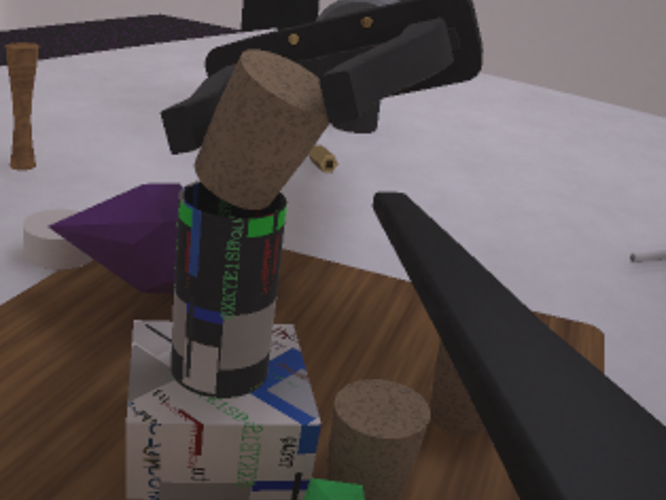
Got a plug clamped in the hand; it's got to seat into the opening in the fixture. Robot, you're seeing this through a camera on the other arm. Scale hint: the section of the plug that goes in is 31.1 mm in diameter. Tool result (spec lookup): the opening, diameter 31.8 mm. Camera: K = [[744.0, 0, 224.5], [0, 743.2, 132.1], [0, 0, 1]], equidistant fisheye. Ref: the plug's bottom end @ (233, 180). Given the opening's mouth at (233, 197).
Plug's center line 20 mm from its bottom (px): (262, 130)
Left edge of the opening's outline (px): (183, 193)
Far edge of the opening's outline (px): (234, 180)
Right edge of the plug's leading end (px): (271, 197)
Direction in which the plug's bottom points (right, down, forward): [-0.43, 0.79, 0.44]
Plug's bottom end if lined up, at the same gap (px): (234, 180)
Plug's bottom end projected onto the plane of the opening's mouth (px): (232, 197)
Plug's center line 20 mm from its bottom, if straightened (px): (238, 120)
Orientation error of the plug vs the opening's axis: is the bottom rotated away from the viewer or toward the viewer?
Away
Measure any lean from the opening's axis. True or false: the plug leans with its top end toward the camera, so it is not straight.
True
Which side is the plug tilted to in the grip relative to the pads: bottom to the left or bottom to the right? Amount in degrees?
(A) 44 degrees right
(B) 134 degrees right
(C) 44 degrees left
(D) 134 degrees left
C
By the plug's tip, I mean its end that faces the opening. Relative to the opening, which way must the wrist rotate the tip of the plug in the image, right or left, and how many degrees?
Right, 22 degrees
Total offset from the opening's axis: 0.3 mm
